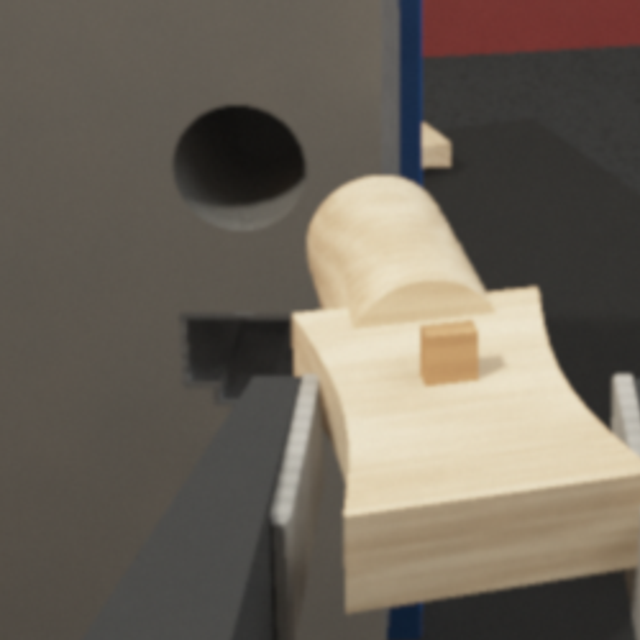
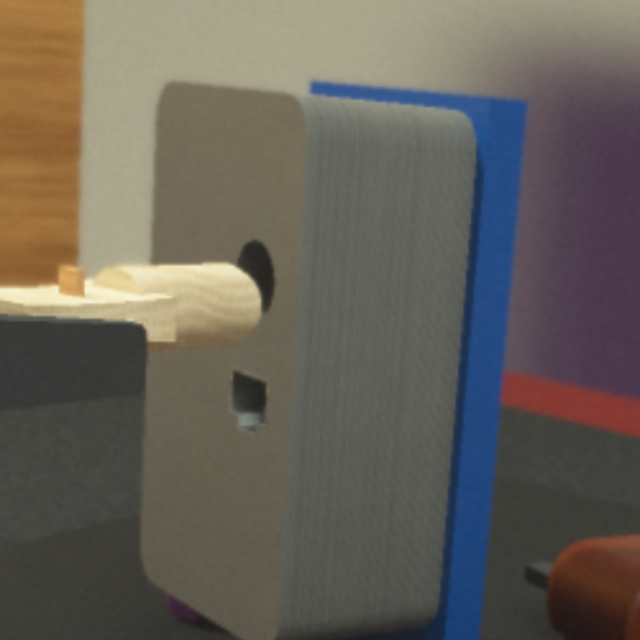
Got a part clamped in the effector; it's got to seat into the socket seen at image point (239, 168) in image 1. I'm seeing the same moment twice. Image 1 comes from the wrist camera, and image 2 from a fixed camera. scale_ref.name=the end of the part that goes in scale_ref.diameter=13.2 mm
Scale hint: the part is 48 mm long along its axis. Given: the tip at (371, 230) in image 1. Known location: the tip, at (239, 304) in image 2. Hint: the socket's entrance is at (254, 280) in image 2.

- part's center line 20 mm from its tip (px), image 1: (413, 329)
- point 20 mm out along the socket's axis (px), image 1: (201, 249)
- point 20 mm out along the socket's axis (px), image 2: (147, 278)
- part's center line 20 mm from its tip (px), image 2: (140, 309)
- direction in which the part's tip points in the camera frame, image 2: [0.59, -0.15, 0.79]
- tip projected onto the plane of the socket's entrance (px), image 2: (296, 304)
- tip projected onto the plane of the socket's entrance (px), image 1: (378, 188)
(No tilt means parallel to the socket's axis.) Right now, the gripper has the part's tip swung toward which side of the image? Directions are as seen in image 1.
Left
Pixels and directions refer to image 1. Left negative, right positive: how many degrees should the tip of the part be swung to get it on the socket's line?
14°
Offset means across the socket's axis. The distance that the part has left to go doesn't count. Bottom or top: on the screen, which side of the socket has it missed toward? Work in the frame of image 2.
bottom
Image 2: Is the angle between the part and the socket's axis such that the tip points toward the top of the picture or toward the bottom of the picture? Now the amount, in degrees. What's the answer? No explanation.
3° up
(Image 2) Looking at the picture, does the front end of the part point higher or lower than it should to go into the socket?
higher
